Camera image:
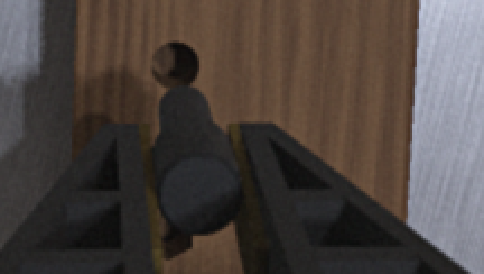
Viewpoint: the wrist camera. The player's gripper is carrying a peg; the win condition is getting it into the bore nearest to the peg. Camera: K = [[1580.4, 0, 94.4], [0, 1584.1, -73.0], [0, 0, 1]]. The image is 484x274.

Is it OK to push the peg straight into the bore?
Yes. It's lined up and straight, so guide it straight in.

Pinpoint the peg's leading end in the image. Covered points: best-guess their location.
(183, 109)

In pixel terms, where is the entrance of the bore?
(175, 65)

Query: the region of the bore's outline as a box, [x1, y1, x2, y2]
[151, 41, 199, 89]

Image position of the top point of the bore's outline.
(175, 41)

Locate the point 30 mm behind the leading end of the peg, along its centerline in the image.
(197, 183)

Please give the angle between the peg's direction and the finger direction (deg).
8.4 degrees

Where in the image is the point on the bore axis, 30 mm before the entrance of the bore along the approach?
(187, 121)

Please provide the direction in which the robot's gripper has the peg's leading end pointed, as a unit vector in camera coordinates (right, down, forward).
[0.01, -0.12, 0.99]

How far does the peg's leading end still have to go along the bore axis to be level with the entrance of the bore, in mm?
Hard to tell from nearly end-on: probably 14 to 36 mm. A look from the side would help.

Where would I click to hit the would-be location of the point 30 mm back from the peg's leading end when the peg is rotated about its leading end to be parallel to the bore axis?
(199, 183)
